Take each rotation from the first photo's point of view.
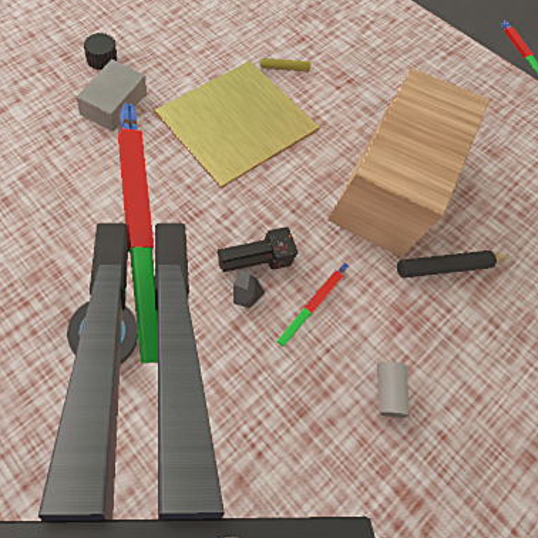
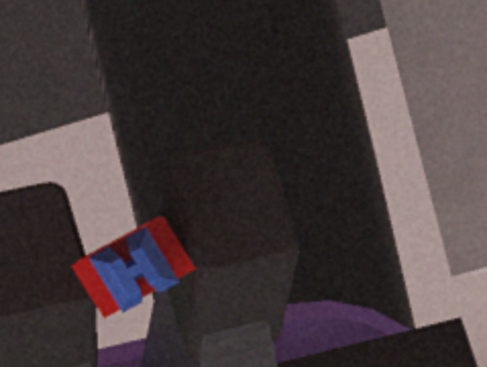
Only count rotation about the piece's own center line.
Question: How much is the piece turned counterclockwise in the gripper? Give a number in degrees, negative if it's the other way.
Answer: -16

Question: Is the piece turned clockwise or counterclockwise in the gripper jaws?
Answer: Clockwise
